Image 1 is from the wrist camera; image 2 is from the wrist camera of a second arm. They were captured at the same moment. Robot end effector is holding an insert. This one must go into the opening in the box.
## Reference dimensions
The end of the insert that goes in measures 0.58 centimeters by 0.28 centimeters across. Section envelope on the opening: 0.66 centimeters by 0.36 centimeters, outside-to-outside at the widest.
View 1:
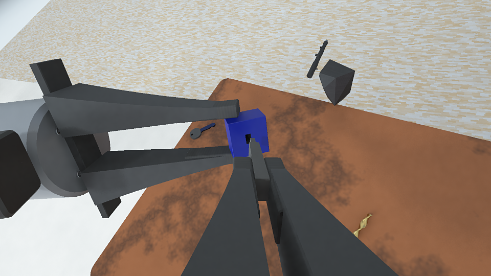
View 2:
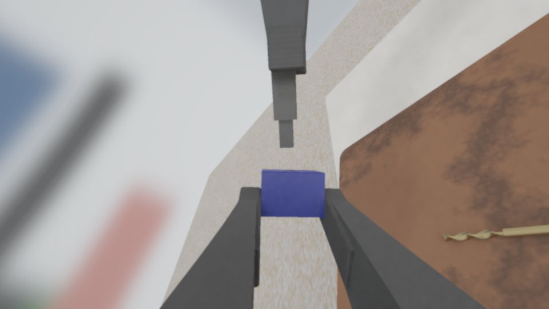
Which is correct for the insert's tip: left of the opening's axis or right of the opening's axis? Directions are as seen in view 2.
Left

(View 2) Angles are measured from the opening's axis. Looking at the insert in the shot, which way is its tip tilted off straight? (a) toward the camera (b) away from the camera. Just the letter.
b

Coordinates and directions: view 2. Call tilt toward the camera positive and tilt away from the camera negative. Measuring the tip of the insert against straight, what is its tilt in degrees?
-10.3°

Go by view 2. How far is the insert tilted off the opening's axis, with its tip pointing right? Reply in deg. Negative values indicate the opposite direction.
3.7

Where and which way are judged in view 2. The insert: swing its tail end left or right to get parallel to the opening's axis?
Right

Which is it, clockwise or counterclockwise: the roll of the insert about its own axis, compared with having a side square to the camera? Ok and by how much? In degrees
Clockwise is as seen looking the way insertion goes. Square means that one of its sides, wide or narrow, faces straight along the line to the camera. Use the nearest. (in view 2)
Can't tell exactly from this view: probably between 28.0° clockwise and 7.0° counterclockwise. A closer look or another angle would help.

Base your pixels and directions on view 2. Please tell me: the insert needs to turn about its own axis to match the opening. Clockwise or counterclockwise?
Counterclockwise

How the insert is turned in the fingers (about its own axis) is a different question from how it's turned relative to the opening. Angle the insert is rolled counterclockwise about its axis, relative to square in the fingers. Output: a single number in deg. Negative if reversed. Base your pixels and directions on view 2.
0.0
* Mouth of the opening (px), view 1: (248, 138)
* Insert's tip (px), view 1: (252, 142)
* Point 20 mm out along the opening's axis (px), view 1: (257, 152)
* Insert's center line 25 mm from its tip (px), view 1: (255, 160)
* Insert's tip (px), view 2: (286, 147)
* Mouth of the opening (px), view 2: (290, 170)
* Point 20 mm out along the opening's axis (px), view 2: (291, 124)
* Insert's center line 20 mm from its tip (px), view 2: (284, 99)
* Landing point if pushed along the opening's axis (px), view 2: (286, 170)
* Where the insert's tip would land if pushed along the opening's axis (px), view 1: (248, 136)

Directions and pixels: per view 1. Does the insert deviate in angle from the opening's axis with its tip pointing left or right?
Right

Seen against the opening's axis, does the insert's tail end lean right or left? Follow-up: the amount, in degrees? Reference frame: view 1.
10.4° left
